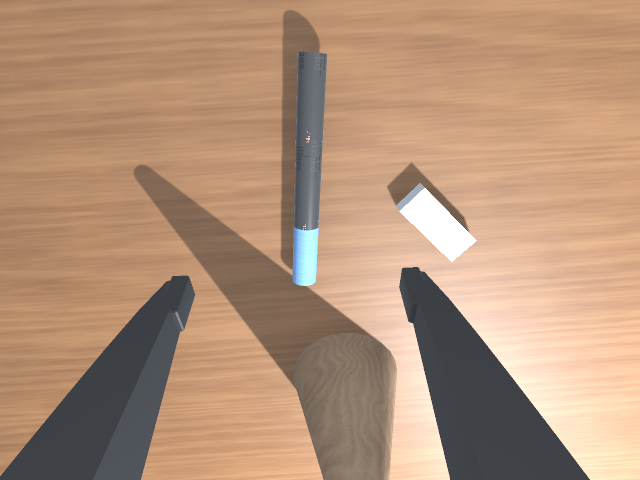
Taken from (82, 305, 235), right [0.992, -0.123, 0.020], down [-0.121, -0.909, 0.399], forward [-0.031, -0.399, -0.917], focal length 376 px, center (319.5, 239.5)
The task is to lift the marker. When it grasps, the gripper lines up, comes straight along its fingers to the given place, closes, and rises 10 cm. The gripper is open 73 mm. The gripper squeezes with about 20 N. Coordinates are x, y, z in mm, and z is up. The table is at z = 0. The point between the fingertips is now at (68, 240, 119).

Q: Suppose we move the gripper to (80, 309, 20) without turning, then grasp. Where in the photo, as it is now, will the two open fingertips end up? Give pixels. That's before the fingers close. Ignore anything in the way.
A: (236, 71) and (376, 66)

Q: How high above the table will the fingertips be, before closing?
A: 20 mm

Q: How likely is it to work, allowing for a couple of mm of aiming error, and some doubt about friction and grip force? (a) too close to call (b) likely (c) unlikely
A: c

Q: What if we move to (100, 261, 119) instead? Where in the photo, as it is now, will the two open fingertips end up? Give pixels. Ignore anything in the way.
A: (272, 217) and (495, 209)

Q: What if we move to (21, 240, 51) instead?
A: (142, 229) and (283, 224)

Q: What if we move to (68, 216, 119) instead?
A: (209, 339) and (402, 332)

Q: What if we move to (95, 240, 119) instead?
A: (267, 276) and (476, 268)

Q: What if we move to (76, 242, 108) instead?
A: (221, 263) and (415, 256)

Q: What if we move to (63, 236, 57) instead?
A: (220, 231) and (363, 226)

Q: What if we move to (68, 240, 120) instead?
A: (191, 286) and (400, 279)
